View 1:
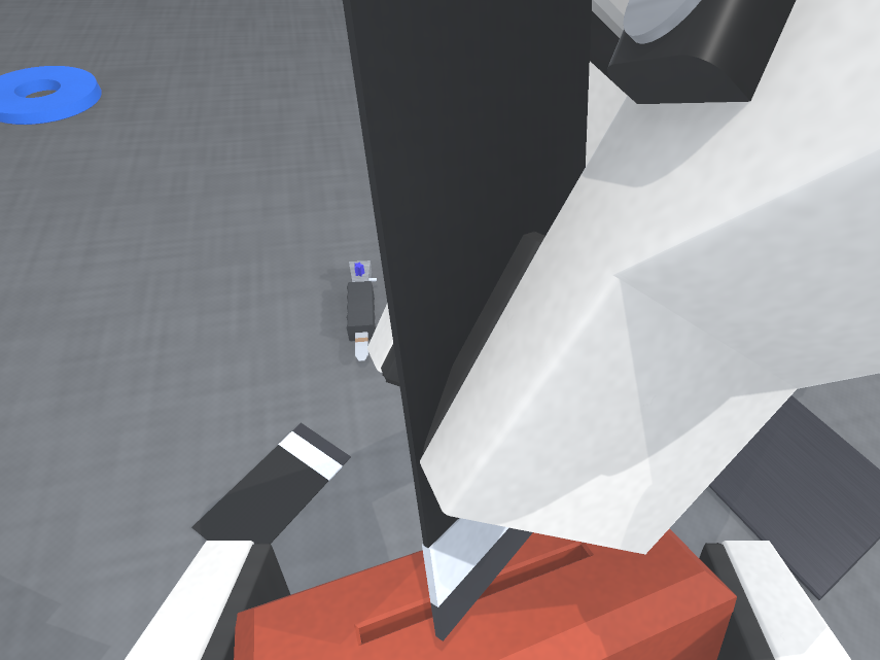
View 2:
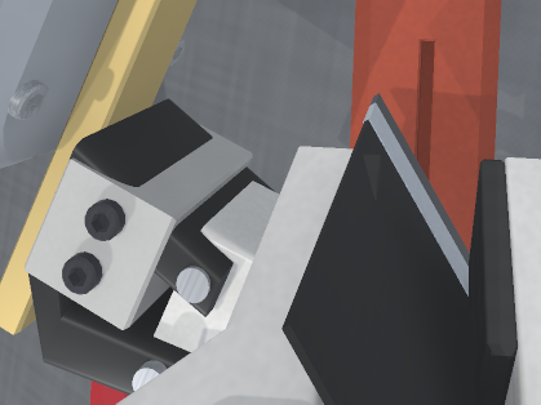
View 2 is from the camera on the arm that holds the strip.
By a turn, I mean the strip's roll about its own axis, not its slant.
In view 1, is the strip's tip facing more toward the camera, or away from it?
Away

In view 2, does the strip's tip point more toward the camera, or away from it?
Away

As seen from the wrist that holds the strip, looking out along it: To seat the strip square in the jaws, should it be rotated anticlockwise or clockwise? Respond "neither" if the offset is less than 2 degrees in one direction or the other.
Clockwise

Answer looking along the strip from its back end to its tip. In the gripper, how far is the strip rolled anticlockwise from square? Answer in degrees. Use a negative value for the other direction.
32
